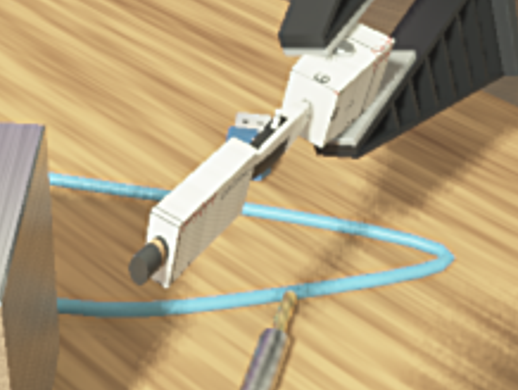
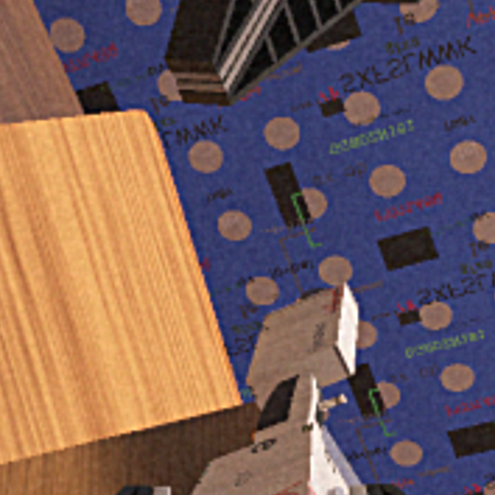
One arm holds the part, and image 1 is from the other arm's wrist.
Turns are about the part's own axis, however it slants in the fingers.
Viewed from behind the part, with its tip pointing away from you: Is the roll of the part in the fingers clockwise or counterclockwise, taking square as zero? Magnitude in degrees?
Counterclockwise, 27 degrees

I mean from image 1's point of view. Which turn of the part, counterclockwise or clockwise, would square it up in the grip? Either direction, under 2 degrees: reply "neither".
Counterclockwise

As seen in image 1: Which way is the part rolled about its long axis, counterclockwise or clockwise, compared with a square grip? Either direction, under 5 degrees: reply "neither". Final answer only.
Clockwise
